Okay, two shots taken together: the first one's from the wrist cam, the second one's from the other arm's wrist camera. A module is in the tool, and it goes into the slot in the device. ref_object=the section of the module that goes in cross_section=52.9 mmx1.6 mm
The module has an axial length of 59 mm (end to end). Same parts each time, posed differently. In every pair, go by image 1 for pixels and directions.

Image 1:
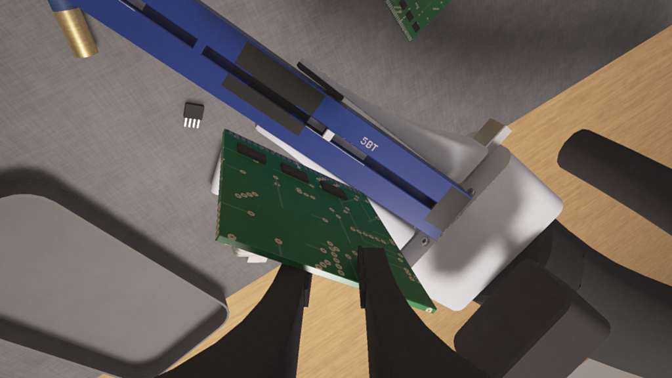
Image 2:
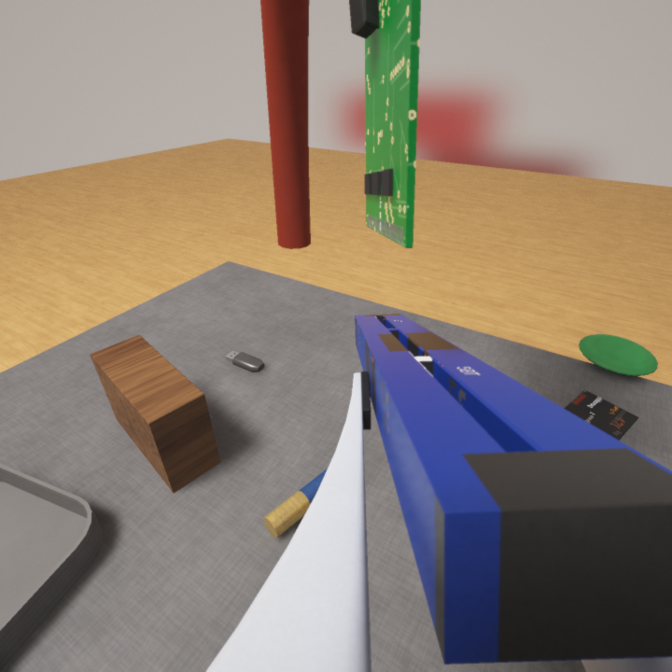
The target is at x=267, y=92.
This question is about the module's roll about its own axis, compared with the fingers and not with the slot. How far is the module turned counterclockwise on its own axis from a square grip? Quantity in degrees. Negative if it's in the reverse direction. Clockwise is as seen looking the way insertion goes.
-31
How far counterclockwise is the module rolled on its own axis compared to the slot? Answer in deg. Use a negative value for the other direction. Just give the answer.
5
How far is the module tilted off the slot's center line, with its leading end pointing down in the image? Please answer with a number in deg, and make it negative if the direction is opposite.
-6
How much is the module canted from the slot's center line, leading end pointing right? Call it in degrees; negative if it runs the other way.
-10
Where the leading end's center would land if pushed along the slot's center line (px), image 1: x=301, y=141

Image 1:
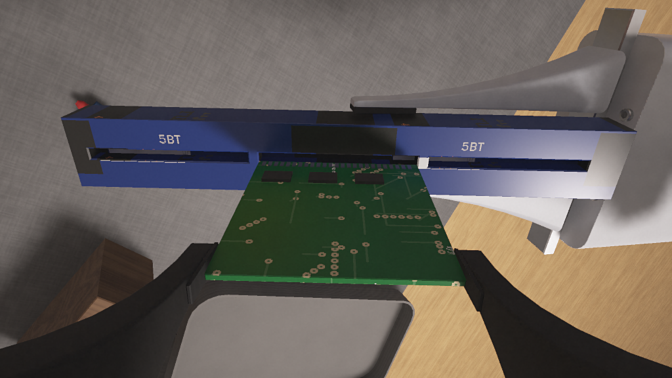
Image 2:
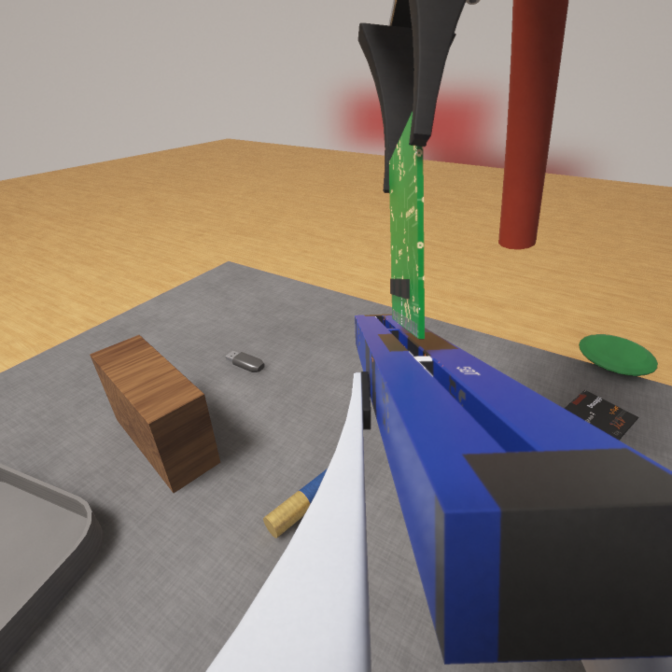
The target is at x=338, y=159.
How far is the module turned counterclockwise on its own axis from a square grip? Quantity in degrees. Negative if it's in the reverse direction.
0
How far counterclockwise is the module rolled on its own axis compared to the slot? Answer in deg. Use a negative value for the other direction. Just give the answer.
0
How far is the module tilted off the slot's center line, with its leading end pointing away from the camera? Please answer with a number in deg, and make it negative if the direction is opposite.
0
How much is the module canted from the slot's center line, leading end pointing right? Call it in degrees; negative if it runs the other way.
0
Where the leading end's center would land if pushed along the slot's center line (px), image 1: x=338, y=159

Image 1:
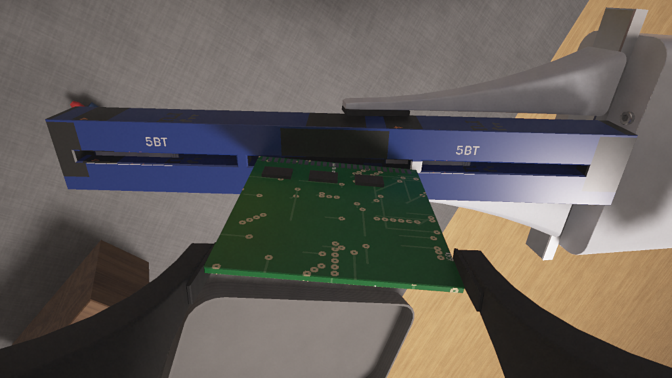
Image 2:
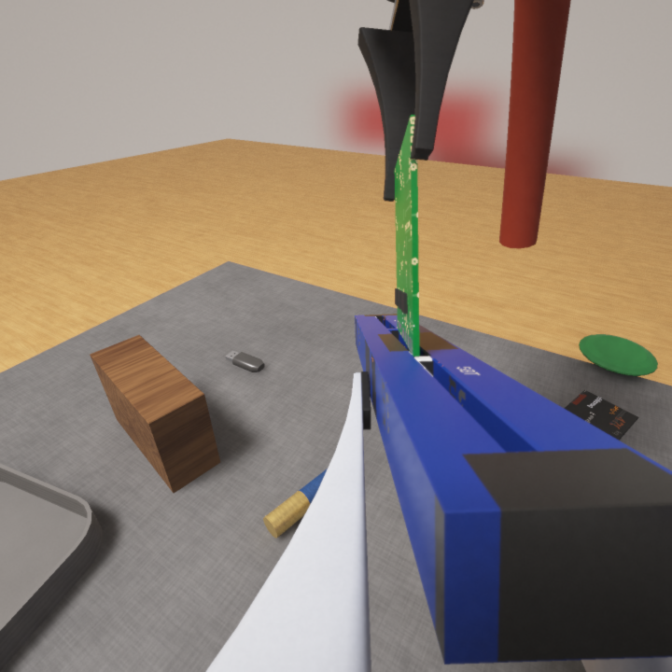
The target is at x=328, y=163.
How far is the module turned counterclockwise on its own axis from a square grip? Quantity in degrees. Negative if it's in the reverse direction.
-4
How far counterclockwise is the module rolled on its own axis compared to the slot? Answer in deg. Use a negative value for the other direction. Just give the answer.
-4
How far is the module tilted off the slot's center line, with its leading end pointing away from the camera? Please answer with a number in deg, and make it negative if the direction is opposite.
0
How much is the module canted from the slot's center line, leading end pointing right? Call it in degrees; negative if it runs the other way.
-1
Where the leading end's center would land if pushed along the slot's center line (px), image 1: x=338, y=164

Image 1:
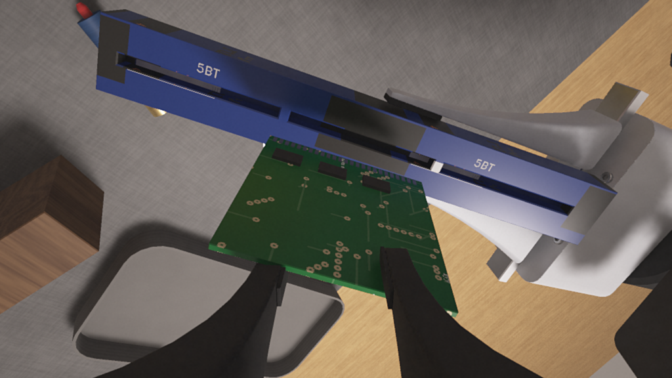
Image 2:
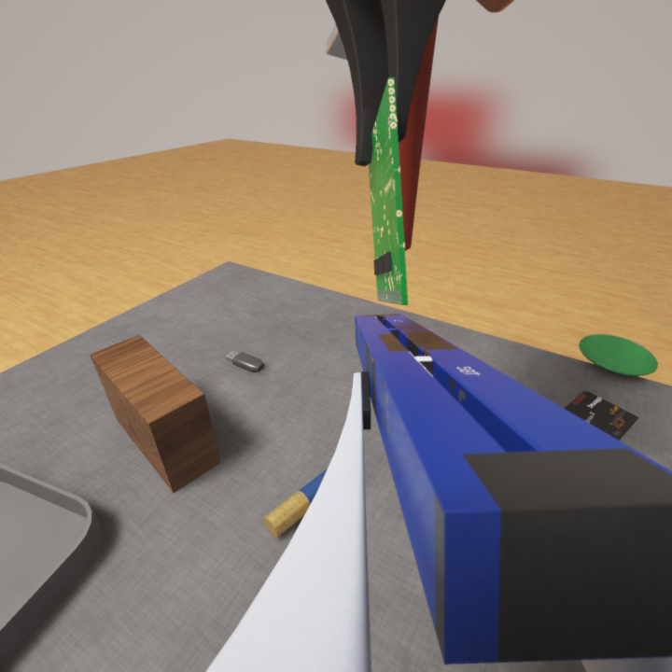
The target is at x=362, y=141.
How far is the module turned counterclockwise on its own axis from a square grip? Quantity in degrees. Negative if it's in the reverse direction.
-16
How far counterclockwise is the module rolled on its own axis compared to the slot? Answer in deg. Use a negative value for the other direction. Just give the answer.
2
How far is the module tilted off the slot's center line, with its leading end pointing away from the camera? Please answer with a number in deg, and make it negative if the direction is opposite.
-1
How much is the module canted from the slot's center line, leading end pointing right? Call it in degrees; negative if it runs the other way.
3
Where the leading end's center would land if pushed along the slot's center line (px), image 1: x=346, y=147

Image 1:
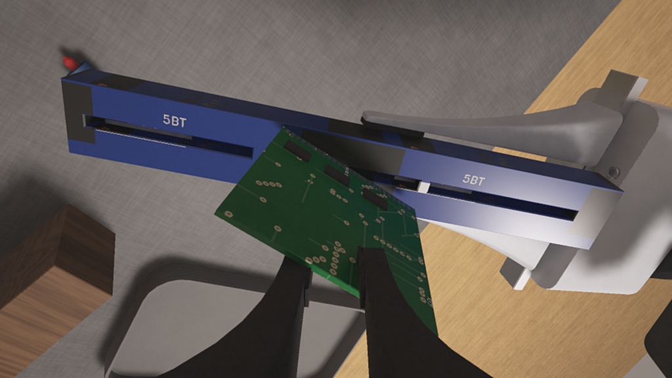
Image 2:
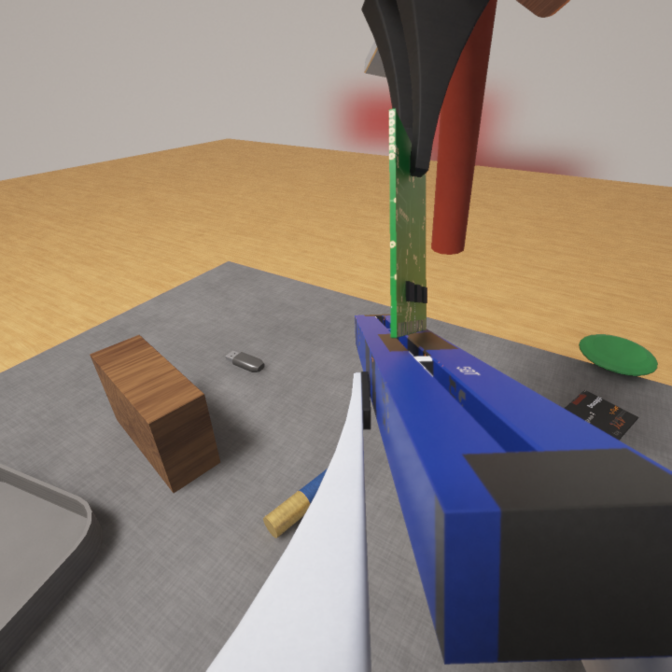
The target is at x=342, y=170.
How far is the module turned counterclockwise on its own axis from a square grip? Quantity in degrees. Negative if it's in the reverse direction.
-31
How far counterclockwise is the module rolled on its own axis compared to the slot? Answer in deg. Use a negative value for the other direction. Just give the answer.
-20
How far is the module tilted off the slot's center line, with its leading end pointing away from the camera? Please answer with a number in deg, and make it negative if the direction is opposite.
3
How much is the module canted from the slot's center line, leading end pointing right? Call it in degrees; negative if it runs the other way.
5
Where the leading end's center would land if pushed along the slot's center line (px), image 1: x=349, y=167
